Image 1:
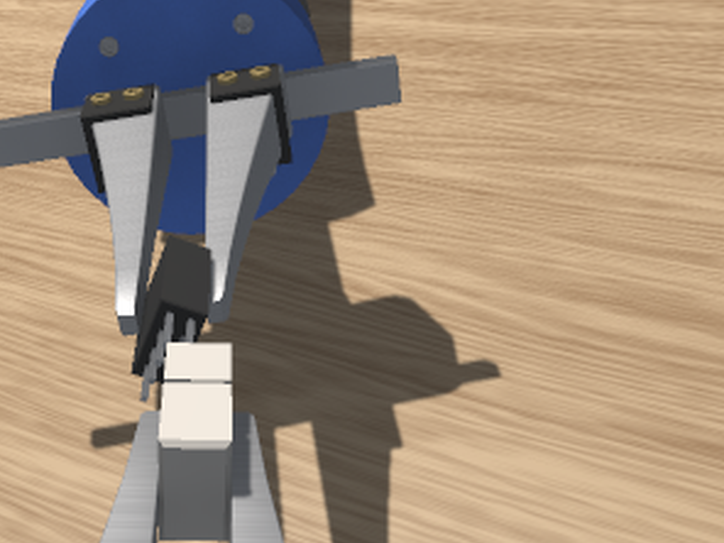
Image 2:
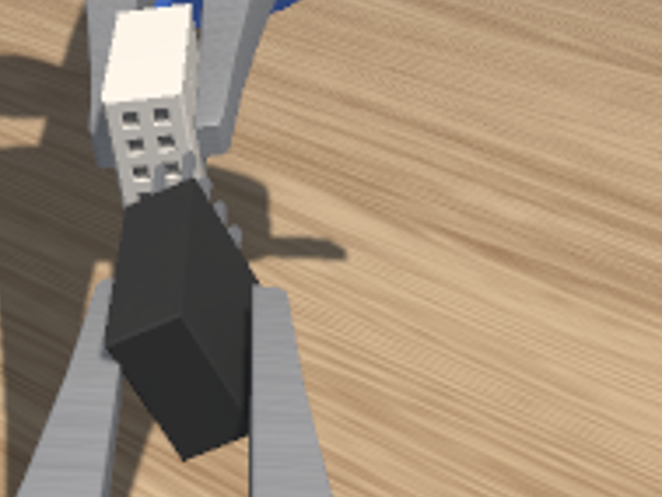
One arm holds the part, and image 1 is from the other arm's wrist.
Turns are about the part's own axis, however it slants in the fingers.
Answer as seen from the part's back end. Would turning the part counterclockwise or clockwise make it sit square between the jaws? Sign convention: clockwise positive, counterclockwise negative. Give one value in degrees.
30
